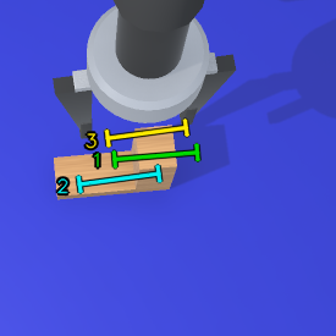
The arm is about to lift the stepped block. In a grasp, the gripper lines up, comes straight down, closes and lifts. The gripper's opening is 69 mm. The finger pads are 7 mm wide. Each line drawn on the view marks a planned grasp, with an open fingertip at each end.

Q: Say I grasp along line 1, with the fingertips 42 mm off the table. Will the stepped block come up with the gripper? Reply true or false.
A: true
